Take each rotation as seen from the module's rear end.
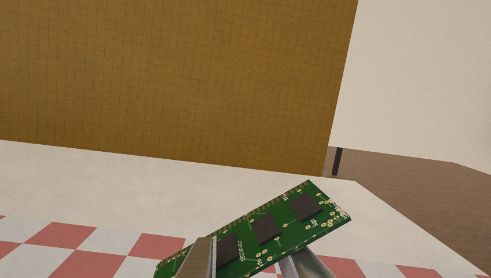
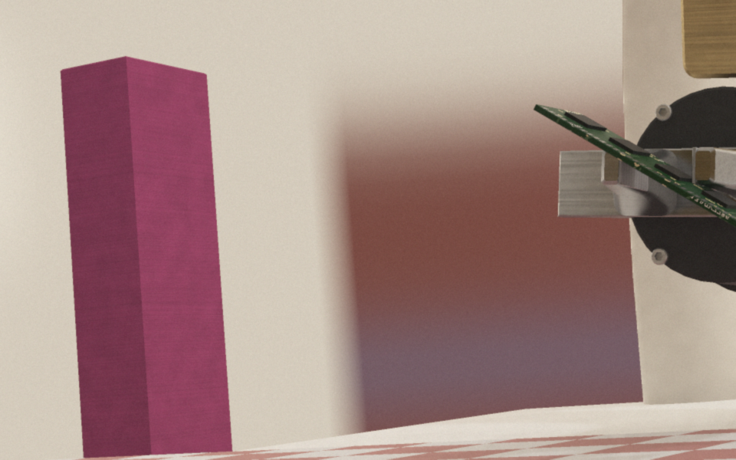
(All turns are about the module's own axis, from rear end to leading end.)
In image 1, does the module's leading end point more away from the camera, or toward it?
Away
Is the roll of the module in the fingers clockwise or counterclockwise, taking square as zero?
Counterclockwise
